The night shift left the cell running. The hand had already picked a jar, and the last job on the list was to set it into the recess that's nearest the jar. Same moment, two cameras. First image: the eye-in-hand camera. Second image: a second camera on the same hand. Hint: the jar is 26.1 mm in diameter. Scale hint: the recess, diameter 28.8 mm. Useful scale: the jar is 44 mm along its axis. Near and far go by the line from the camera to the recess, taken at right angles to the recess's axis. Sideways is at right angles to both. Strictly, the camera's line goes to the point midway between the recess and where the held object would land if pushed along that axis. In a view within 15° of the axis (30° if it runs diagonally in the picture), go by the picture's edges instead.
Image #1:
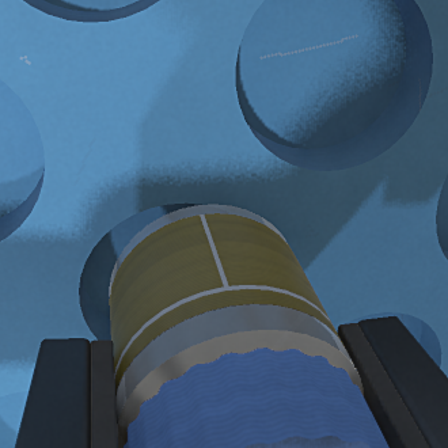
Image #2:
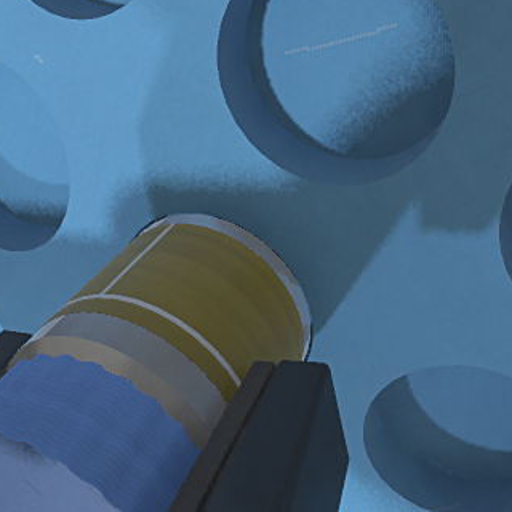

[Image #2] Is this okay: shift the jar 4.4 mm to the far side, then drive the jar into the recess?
Yes. It's already straight, so go ahead.
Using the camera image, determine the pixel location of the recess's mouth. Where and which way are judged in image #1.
[178, 292]
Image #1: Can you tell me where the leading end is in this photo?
[202, 282]
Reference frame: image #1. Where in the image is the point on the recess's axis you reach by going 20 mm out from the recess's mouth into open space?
[196, 378]
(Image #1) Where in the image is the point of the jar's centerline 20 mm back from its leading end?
[226, 370]
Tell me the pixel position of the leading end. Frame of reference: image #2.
[219, 301]
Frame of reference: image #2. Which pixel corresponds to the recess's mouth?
[212, 310]
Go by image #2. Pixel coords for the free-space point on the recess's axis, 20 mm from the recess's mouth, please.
[148, 396]
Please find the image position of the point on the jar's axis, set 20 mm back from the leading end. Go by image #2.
[153, 390]
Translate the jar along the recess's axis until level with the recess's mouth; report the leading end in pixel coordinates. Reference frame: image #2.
[227, 290]
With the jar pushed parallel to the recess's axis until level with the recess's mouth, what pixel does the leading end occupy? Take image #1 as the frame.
[199, 272]
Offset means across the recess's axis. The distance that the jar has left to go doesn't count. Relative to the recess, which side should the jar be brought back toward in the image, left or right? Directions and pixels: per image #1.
Left
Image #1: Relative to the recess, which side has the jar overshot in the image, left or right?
Right
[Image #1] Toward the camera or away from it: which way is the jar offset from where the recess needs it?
Toward
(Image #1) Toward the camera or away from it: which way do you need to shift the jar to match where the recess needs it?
Away
